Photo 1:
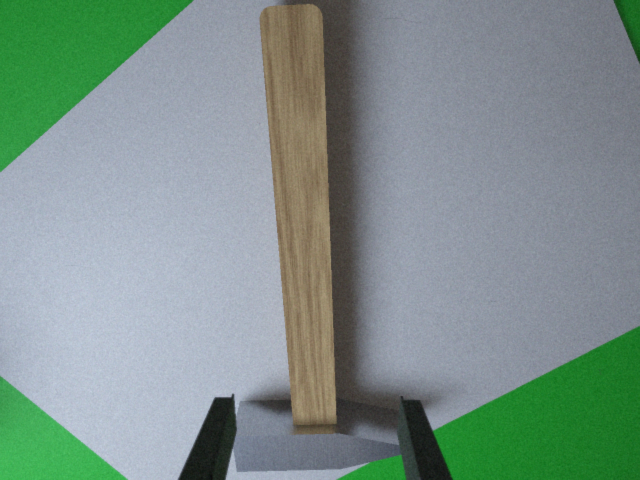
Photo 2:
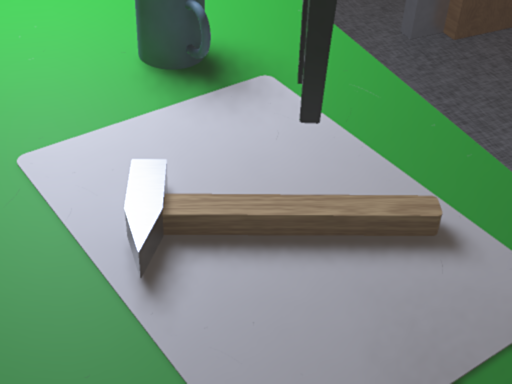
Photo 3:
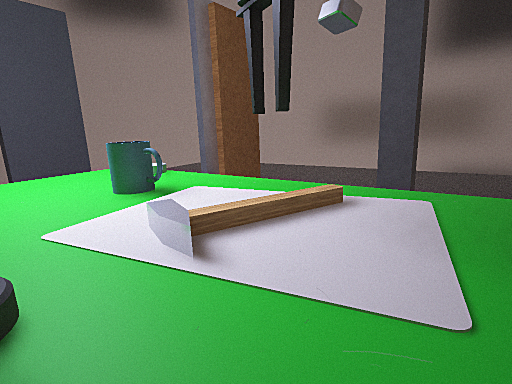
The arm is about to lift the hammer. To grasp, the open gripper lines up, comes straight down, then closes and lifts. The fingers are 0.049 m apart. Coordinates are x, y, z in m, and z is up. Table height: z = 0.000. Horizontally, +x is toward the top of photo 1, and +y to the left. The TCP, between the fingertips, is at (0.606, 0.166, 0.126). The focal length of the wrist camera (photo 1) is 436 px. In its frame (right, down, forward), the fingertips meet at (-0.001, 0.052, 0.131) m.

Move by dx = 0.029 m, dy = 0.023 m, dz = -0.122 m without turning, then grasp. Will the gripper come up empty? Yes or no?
Yes

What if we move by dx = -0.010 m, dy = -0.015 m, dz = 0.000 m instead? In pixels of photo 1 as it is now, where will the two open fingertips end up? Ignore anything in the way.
(286, 438) and (444, 440)

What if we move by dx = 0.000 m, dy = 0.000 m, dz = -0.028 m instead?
(250, 354) and (386, 356)
